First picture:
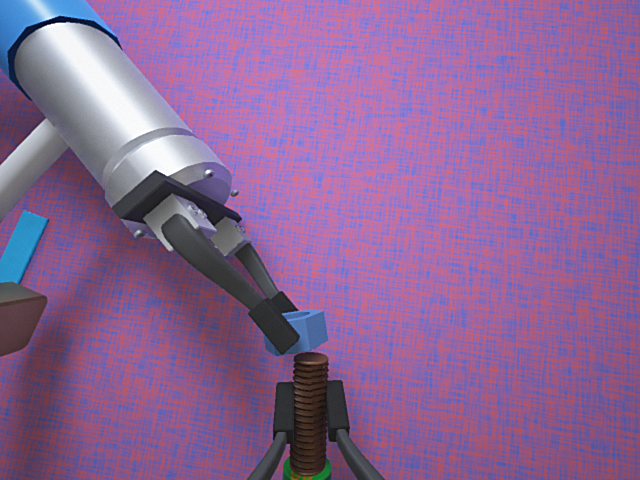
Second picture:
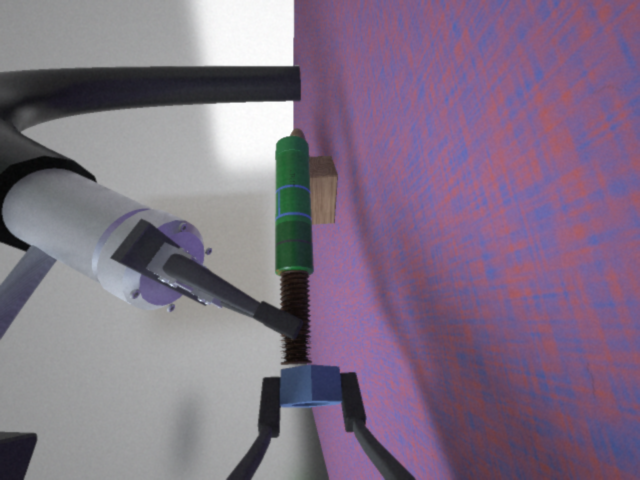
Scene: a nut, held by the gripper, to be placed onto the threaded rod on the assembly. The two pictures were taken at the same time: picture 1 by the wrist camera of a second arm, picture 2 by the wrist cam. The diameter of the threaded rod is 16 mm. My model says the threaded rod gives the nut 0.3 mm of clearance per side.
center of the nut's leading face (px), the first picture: (296, 345)
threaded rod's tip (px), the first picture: (311, 356)
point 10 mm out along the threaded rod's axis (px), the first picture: (312, 333)
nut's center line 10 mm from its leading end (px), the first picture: (293, 323)
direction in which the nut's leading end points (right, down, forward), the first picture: [0.16, 0.98, -0.08]
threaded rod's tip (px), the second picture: (296, 364)
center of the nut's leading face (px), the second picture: (309, 370)
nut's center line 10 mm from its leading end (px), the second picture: (310, 395)
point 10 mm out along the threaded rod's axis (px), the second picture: (296, 387)
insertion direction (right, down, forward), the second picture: [-0.05, -0.93, 0.37]
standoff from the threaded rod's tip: 3.0 mm
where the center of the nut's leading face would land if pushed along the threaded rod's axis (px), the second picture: (309, 363)
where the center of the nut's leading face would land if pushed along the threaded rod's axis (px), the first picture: (296, 352)
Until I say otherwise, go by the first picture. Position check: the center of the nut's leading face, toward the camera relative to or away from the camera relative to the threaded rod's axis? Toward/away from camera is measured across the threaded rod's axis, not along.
away
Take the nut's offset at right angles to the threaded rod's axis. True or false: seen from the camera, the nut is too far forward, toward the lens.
False
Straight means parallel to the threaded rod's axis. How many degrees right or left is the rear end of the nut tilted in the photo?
11° left.
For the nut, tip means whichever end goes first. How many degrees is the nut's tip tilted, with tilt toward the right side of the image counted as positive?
11°
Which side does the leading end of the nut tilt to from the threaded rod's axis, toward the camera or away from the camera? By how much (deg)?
0°
